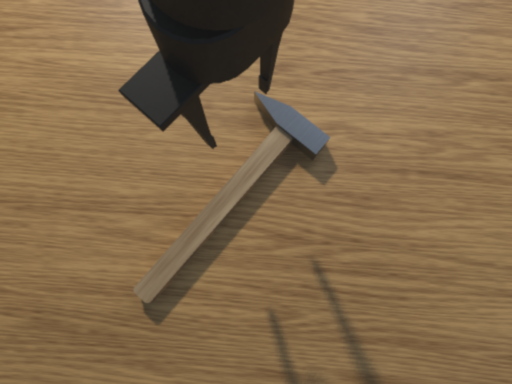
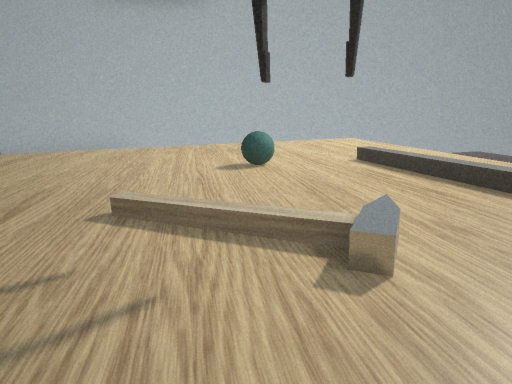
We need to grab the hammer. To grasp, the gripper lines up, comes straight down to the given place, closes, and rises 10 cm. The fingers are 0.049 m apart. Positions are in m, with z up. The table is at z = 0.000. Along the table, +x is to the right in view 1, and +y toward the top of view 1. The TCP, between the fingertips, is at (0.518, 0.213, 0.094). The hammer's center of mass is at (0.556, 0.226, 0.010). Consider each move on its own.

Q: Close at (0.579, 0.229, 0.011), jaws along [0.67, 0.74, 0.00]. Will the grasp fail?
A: No

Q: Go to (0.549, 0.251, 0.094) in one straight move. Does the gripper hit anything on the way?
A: No.

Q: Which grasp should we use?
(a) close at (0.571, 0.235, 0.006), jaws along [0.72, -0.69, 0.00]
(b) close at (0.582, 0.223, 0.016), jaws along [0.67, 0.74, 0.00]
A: (b)
